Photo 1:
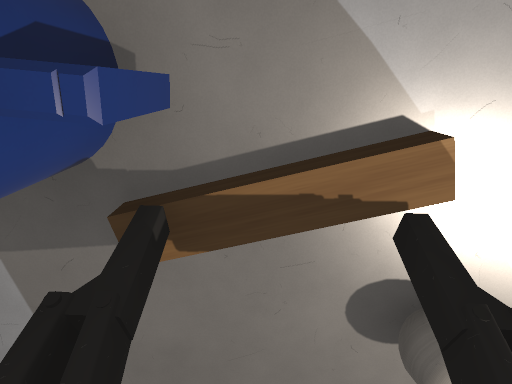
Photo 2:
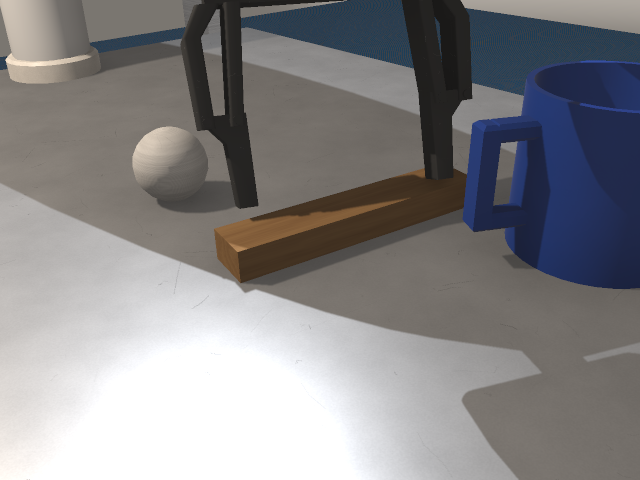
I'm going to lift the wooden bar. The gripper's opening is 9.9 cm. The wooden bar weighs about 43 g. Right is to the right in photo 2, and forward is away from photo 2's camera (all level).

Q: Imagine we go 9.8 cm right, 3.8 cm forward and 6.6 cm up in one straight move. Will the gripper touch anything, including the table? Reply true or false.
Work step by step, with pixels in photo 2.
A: Path of the gripper's tip: [346, 191] to [527, 46]
Height above the table: 2.2 cm to 8.8 cm
Nothing is in the way.
Answer: false
